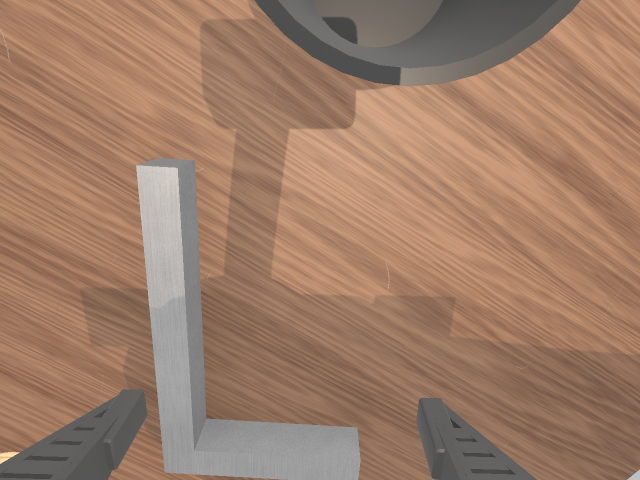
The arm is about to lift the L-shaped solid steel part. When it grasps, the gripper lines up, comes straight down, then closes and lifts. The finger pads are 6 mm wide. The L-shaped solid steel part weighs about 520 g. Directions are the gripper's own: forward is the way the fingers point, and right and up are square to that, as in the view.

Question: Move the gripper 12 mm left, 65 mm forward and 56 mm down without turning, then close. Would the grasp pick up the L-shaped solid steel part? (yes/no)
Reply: no

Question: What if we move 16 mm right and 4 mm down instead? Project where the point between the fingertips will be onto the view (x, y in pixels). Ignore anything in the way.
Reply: (338, 421)

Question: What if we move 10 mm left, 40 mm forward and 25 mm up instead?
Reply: (264, 264)

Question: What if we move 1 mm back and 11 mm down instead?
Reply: (280, 439)
